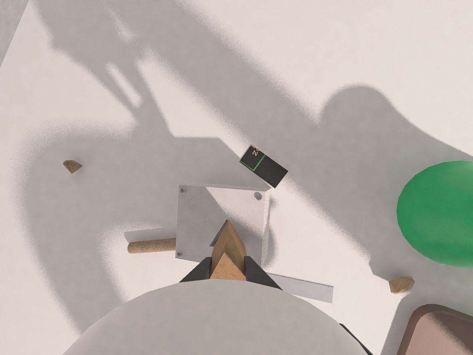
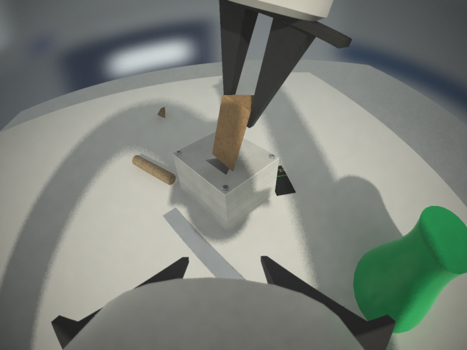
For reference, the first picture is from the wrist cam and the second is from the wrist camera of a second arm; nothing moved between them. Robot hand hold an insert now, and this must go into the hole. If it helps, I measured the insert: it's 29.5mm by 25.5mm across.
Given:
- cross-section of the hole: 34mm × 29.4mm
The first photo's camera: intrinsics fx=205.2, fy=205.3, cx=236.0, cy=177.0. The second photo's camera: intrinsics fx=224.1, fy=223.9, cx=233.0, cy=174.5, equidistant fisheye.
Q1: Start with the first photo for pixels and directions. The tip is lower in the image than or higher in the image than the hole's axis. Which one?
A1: higher
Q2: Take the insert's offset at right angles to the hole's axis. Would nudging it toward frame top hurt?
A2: Yes
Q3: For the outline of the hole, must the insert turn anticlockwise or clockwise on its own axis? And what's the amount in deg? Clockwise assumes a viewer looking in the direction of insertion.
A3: clockwise, 5 degrees
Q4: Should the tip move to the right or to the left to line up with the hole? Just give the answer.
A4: left
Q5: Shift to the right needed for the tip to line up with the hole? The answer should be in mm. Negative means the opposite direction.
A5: -5
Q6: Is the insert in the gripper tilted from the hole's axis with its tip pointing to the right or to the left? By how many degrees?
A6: left, 16 degrees
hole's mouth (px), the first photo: (225, 238)
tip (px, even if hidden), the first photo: (229, 236)
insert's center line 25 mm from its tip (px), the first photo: (228, 245)
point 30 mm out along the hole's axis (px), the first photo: (214, 249)
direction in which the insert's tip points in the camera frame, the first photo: [-0.02, 0.00, 1.00]
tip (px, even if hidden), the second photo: (228, 159)
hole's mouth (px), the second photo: (222, 162)
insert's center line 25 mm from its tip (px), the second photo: (232, 141)
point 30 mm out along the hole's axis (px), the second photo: (220, 138)
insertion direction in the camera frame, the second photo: [0.03, 0.75, 0.66]
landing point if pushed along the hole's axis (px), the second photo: (228, 163)
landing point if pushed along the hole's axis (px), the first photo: (230, 235)
